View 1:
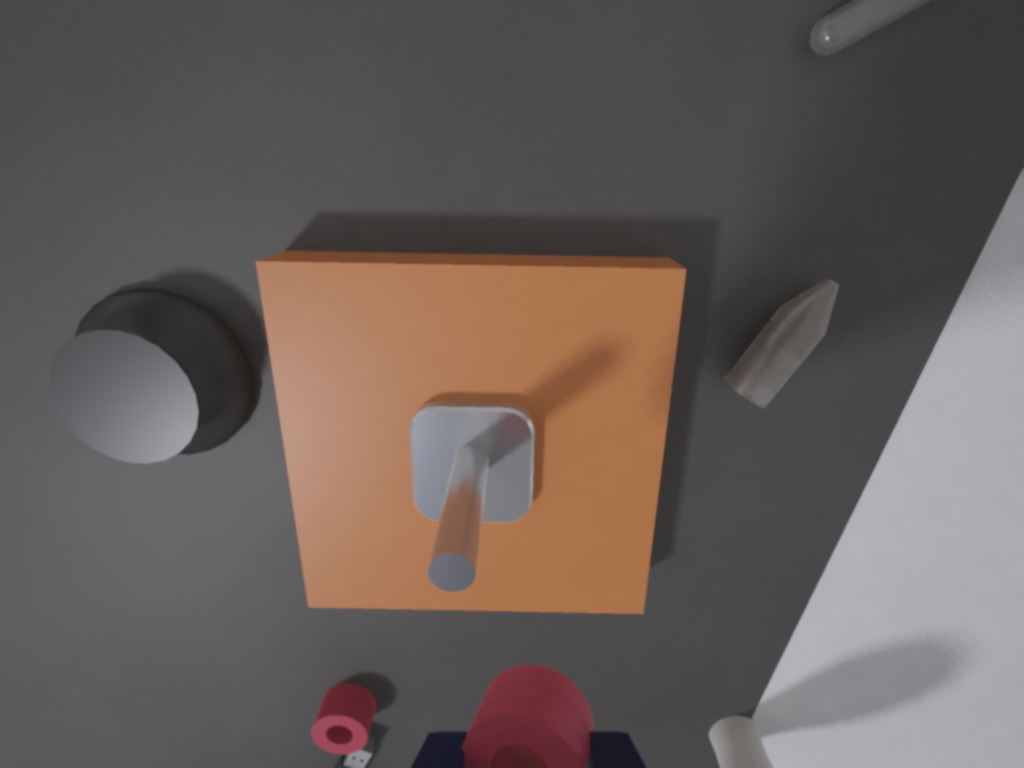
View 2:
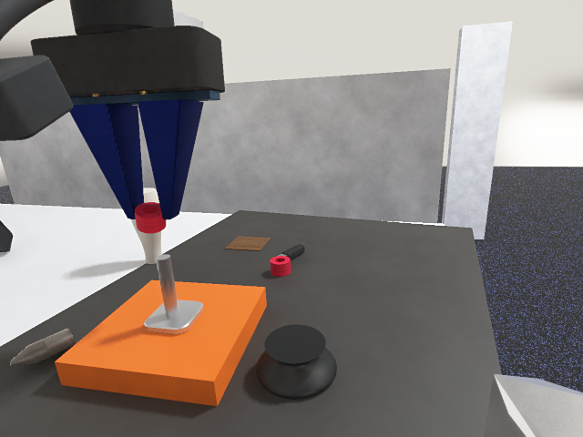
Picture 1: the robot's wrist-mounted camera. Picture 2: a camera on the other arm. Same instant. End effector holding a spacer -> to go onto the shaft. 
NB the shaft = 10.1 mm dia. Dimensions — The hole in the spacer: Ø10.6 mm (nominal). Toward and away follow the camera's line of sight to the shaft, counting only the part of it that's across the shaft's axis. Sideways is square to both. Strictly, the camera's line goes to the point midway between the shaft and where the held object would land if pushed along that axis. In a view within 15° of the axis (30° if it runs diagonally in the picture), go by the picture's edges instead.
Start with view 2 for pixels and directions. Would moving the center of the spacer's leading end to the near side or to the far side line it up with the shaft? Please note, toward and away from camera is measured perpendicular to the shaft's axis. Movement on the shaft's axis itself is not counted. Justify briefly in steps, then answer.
View 2: leading end at [151, 225], shaft at [163, 257]
View 1: leading end at [537, 715], shaft at [451, 572]
Let g be the gap along the axis, d the offset away from view 2's camera, and s the offset to the right in view 2
s ≈ -4.0 mm
In view 2 it looks 25.5 mm out along the axis: 0.93 g + 0.37 d = 25.5
In view 1 it looks 21.2 mm across the axis (right is positive): 0.69 d - 0.72 s = 21.2
Solving: g = 16.9 mm, d = 26.6 mm
Answer: near side

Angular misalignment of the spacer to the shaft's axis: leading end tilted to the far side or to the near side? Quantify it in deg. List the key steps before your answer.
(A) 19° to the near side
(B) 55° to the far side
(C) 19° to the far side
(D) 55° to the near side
If it were straight, the spacer would be seen about 73° from end-on
It's seen about 54° from end-on
Its rear end leans 73 - 54 = 19° to the near side, so its leading end points to the far side
Answer: C

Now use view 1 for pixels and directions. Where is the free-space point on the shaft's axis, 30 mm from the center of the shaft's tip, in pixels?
[429, 699]

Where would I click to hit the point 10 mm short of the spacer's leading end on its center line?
[526, 754]

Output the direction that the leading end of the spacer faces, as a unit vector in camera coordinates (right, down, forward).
[0.24, -0.13, 0.96]

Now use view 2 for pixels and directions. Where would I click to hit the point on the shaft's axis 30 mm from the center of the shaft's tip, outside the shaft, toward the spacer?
[156, 217]

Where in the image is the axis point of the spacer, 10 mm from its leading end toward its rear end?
[150, 214]

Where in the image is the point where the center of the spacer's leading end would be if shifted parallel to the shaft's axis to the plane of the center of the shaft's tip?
[155, 245]

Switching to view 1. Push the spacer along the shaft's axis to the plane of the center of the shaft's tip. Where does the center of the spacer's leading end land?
[536, 646]
